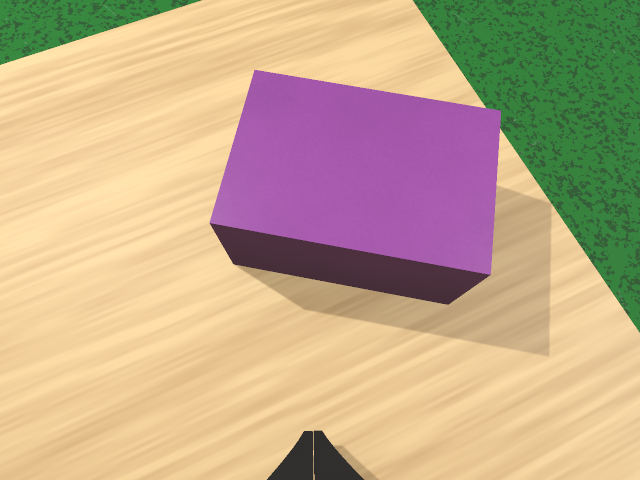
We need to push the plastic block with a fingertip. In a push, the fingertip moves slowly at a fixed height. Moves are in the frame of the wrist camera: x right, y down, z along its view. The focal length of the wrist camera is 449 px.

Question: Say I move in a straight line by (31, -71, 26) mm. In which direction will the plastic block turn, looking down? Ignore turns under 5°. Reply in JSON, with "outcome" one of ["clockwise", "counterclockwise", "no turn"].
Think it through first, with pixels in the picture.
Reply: The push goes from (313, 443) to (394, 229).
In the picture, it goes mostly up.
The center of mass is at (356, 193). Projected to the push's height, it's at (353, 209).
The push's line passes right of the center of mass.
Pushing up, right of the center of mass, turns it counterclockwise.
Answer: {"outcome": "counterclockwise"}
